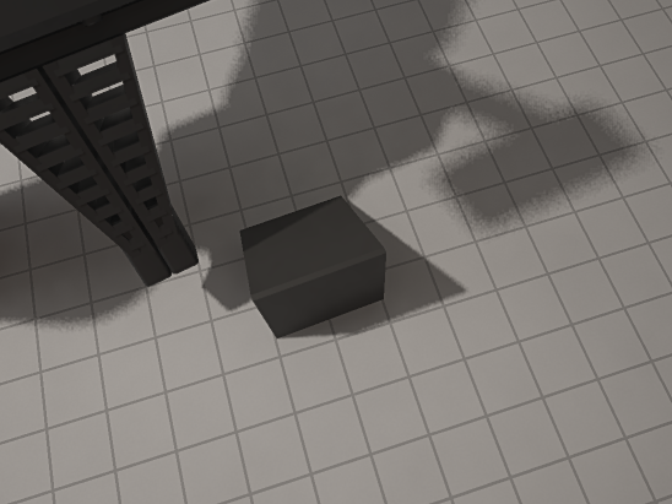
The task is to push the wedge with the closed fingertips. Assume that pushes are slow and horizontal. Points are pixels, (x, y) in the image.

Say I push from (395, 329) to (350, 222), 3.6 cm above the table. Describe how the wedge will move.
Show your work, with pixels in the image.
In the image, it goes mostly up.
The center of mass is at (312, 265). Projected to the push's height, it's at (305, 241).
The push's line passes right of the center of mass.
Pushing up, right of the center of mass, turns it counterclockwise.
Answer: It slides, and turns counterclockwise by about 45° (seen from above).
